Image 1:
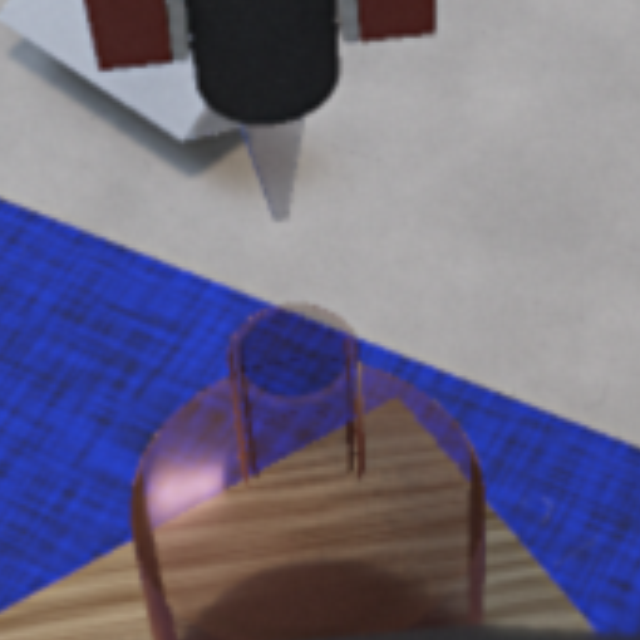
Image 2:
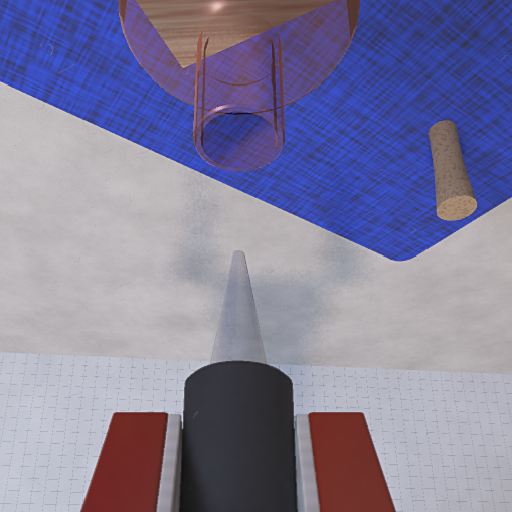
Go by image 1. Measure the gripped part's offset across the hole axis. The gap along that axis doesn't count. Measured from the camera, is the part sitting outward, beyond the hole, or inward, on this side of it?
Outward
